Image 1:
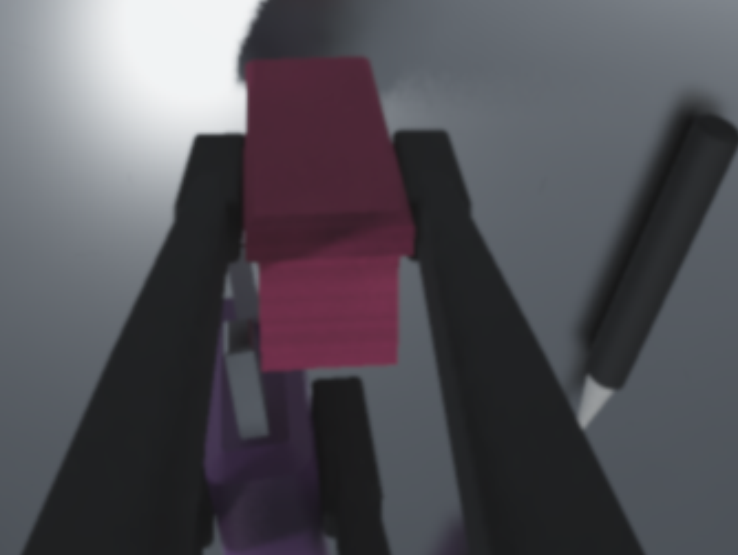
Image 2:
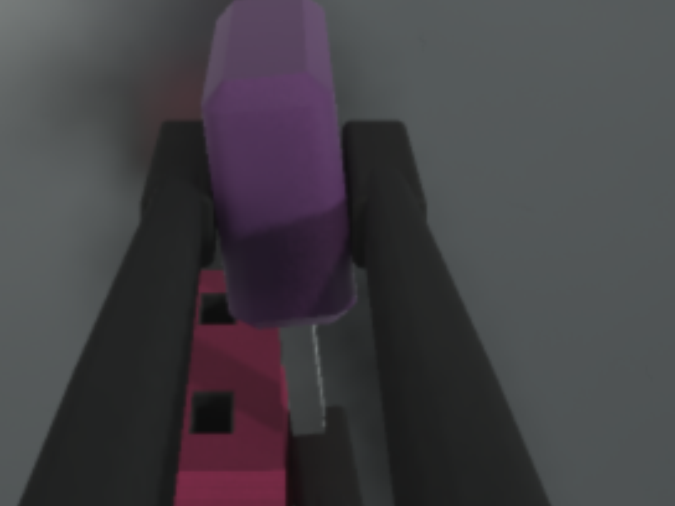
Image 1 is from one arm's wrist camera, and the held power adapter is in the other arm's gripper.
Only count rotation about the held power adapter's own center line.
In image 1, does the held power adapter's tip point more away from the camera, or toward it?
Toward
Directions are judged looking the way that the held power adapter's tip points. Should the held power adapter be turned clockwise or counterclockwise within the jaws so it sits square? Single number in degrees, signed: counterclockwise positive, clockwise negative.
0
